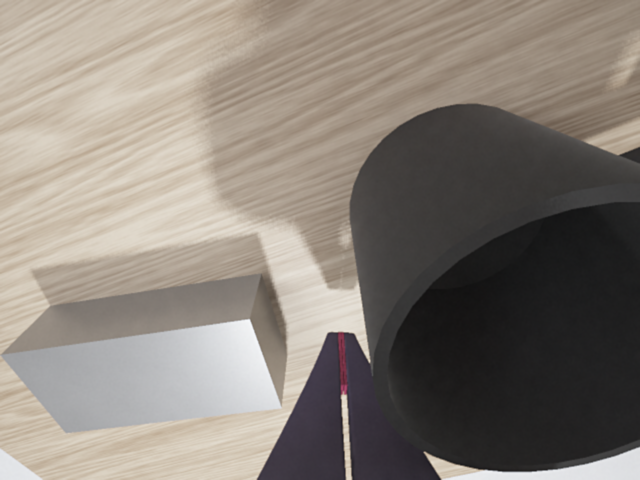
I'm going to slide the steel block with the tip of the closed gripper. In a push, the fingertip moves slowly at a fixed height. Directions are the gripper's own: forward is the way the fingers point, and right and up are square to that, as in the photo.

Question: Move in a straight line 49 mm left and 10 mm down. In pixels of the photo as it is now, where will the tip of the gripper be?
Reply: [234, 348]

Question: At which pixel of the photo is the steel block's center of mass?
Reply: [161, 355]

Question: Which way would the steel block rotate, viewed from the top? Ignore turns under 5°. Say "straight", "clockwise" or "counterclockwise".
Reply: straight

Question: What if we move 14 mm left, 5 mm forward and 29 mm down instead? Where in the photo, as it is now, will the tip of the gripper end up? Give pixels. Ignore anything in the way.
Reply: [309, 370]

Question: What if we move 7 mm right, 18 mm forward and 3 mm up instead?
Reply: [352, 305]

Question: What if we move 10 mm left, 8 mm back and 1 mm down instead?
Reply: [317, 349]
